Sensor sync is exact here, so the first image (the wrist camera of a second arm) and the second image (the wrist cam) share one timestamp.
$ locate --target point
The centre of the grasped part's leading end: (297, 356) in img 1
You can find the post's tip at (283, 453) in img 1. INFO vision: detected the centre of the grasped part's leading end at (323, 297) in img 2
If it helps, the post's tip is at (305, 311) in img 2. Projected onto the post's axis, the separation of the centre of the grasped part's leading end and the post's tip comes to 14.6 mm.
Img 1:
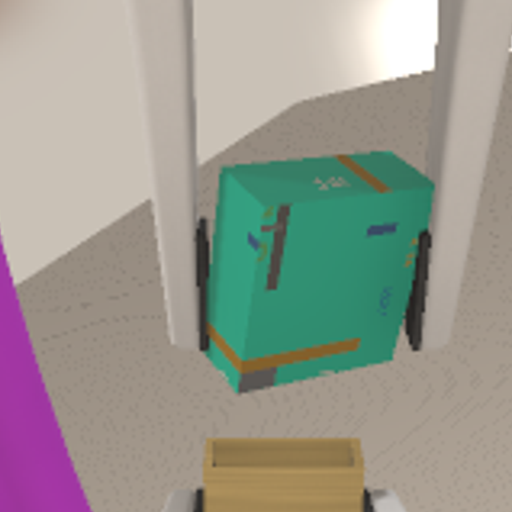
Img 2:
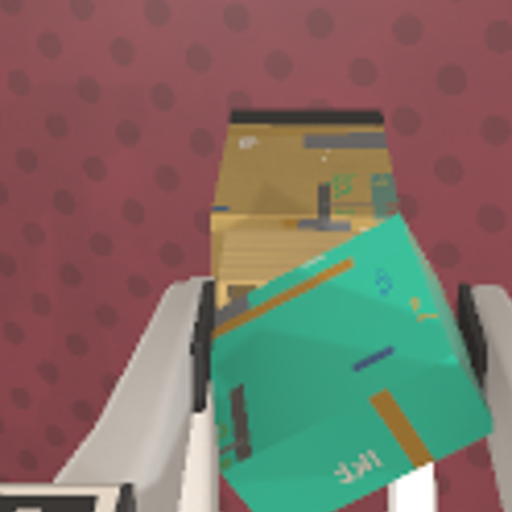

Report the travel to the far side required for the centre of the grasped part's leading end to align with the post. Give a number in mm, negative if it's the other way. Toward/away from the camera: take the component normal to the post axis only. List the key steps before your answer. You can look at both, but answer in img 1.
Img 1: leading end at (297, 356), post at (283, 453)
Img 2: leading end at (323, 297), post at (305, 311)
Let g be the gap along the axis, d the offset away from img 1's camera, and s the offset to the right in img 1
s ≈ 2.2 mm
In img 1 it looks 17.6 mm out along the axis: 0.85 g + 0.53 d = 17.6
In img 2 it looks -2.1 mm out along the axis: 0.45 g - 0.89 d + 0.04 s = -2.1
Solving: g = 14.6 mm, d = 9.8 mm
So: -9.8
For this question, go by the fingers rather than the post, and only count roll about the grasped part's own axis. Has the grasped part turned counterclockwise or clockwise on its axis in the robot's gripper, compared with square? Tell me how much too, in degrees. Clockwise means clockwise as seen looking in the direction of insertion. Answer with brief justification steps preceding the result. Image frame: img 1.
Across its leading end, its midline runs from (218, 372) to (370, 341)
Square in the fingers, that would run from (208, 346) to (385, 366)
So it's rolled about 29° counterclockwise
So: Counterclockwise, 29 deg
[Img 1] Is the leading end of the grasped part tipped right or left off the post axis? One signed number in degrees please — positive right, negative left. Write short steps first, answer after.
Leading end at (297, 356)
30 mm back along its center line: (327, 201)
If it were straight, that would be at (302, 190)
The difference has a component of 25.0 px right
At about 6.18 px/mm, that's 25.0 / 6.18 = 4.0 mm
Its tail end leans asin(4.0 / 30) = 8° that way, so its leading end points left
So: -8
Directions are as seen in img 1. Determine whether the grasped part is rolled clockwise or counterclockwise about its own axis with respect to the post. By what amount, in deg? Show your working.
Across its leading end, its midline runs from (218, 372) to (370, 341)
Matched to the post, that would run from (208, 346) to (385, 366)
So it's rolled about 29° counterclockwise
So: Counterclockwise, 29 deg
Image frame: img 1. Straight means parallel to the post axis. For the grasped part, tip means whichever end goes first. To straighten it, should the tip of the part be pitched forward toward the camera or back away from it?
The tip should be pitched forward toward the camera.
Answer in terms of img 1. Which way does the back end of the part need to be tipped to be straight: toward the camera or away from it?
The back end needs to be tipped away from the camera.
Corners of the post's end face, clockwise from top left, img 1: (205, 438), (359, 438), (364, 468), (203, 468)
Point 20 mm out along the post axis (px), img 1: (285, 352)
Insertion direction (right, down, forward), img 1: [0.00, 0.84, 0.54]
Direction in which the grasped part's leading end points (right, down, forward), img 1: [-0.13, 0.75, 0.65]
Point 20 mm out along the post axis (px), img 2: (305, 372)
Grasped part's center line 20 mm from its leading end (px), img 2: (343, 380)
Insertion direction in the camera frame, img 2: [-0.02, -0.40, 0.91]
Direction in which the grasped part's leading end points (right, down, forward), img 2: [-0.15, -0.52, 0.84]
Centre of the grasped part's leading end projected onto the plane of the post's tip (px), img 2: (322, 257)
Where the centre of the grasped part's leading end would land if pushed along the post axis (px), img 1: (295, 426)
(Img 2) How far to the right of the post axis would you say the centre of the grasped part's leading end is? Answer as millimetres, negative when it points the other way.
2.8
